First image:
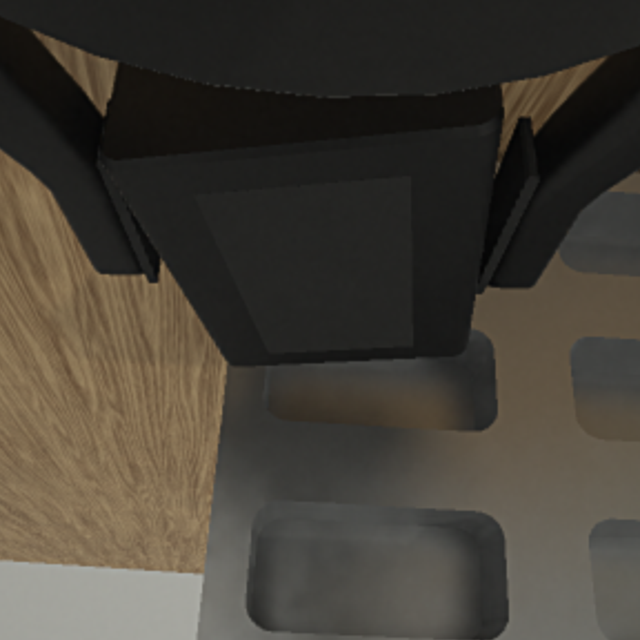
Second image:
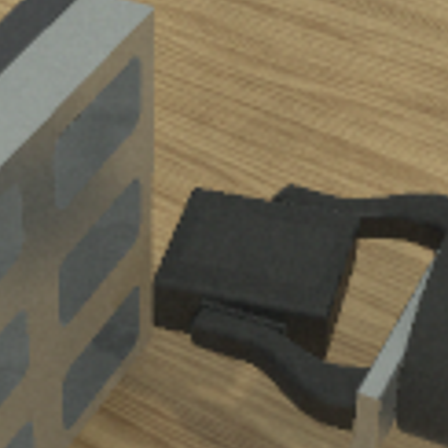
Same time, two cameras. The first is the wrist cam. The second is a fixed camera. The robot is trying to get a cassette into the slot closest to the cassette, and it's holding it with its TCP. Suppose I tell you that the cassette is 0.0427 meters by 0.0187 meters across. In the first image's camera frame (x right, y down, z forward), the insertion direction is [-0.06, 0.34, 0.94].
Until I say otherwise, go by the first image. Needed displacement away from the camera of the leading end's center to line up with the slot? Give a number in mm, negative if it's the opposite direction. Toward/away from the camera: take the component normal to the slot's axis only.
-0.2
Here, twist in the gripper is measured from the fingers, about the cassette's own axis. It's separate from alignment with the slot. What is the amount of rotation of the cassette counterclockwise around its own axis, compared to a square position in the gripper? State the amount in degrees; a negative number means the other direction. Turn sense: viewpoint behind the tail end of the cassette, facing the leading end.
0
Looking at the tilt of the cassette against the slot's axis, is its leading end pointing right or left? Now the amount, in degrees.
Right, 11°
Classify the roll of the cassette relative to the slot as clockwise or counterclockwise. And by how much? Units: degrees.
Counterclockwise, 2°
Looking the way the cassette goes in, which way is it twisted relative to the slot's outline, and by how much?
Counterclockwise, 2°
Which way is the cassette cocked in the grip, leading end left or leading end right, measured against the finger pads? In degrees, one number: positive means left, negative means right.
-10
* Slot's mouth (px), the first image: (381, 372)
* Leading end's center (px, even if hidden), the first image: (343, 317)
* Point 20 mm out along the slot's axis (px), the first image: (397, 322)
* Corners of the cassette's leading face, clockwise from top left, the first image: (235, 283), (458, 268), (464, 354), (228, 365)
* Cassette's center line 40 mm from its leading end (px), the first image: (305, 133)
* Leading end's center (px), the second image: (173, 255)
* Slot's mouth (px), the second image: (101, 250)
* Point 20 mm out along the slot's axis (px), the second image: (166, 272)
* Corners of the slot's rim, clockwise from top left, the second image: (140, 170), (140, 236), (60, 333), (57, 266)
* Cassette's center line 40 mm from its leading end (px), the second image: (317, 283)
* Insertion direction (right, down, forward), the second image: [-0.85, -0.30, 0.42]
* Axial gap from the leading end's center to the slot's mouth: 17.4 mm
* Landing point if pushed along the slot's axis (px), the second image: (116, 237)
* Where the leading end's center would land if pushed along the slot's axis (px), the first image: (337, 361)
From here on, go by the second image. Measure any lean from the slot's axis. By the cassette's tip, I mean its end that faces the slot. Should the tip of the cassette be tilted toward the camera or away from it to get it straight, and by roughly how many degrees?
Away from the camera, 9°
